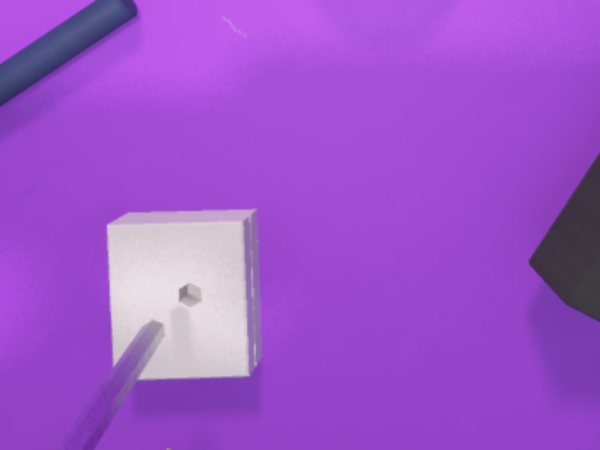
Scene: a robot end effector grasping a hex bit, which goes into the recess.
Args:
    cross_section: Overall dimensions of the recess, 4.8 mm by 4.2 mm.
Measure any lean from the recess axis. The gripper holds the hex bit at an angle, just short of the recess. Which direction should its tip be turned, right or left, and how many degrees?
Right, 8 degrees
